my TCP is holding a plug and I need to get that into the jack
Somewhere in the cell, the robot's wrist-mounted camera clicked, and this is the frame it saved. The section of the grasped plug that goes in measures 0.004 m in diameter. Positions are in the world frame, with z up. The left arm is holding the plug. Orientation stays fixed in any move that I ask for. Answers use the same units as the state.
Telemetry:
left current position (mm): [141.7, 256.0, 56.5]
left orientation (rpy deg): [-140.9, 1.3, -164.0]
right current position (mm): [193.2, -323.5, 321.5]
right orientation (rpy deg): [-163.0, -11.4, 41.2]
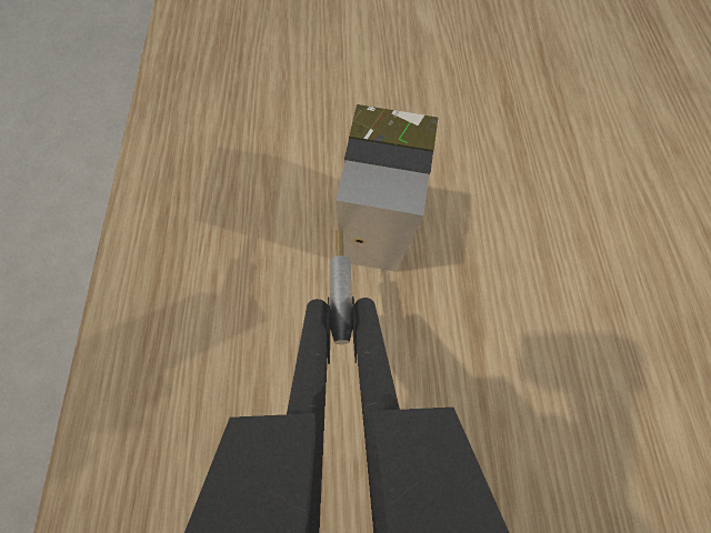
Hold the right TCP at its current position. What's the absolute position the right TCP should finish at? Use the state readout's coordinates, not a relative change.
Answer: [193.2, -323.5, 321.5]
